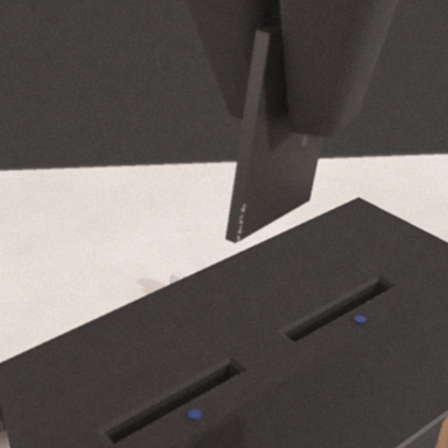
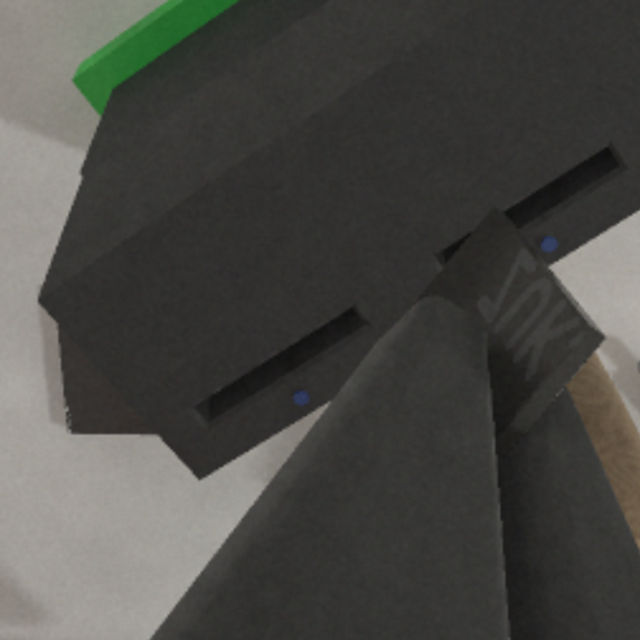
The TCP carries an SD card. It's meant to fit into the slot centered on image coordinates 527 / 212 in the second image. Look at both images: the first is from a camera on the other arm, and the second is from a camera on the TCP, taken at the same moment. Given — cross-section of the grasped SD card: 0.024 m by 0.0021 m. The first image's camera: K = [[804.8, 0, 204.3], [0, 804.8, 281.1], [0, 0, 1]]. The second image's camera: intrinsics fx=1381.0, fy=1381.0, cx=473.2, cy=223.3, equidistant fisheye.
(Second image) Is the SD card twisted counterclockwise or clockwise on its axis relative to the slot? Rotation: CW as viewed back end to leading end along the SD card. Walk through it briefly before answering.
Across its leading end, its midline runs from [359, 381] to [500, 211]
Matched to the slot, that would run from [339, 362] to [519, 231]
So it's rolled about 16° counterclockwise
Final answer: Counterclockwise
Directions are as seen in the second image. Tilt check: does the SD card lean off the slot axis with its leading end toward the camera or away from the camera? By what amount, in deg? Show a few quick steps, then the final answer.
Leading end at [429, 297]
30 mm back along its center line: [503, 426]
If it were straight, that would be at [457, 455]
The difference has a component of 13.5 px toward the camera
At about 9.37 px/mm, that's 13.5 / 9.37 = 1.4 mm
Its back end leans asin(1.4 / 30) = 3° that way, so its leading end points away from the camera
Final answer: Away, 3°
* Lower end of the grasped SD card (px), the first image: [270, 219]
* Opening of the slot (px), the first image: [339, 307]
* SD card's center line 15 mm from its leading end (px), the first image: [285, 132]
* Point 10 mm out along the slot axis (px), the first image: [344, 261]
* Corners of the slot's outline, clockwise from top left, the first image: [282, 330], [378, 278], [391, 285], [295, 339]
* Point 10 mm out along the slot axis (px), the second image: [540, 248]
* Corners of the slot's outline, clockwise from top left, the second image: [434, 257], [608, 148], [621, 167], [448, 276]
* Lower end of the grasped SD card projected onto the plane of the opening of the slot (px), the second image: [415, 221]
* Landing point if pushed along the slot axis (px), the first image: [265, 314]
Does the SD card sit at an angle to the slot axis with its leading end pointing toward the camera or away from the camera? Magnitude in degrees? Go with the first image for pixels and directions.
Toward, 7°
